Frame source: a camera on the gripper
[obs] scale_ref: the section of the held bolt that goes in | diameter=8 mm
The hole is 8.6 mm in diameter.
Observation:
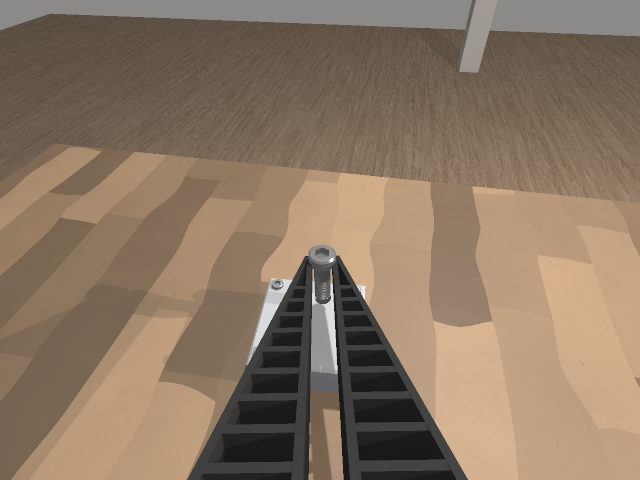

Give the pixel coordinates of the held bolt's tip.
(322, 294)
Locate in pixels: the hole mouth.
(322, 297)
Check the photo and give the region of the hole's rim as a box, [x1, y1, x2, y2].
[314, 291, 331, 304]
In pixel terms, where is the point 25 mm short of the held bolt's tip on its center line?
(322, 260)
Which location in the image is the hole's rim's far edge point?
(322, 291)
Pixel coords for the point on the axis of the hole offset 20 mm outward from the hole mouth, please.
(322, 272)
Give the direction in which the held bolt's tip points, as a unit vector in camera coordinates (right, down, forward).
[0.01, 0.72, 0.69]
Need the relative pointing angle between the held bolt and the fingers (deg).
73 degrees
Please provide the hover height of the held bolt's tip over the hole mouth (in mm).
9 mm
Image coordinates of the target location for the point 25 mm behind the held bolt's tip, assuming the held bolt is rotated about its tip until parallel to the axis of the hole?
(322, 260)
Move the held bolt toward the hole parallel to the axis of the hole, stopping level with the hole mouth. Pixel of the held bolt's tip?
(322, 304)
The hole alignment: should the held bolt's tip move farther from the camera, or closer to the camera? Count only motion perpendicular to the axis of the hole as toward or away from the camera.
Farther
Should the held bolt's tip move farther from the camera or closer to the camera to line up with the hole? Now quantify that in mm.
Farther, 5 mm
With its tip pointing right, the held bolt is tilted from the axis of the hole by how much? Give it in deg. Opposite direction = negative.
0
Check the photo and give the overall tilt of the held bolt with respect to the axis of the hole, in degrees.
0 degrees
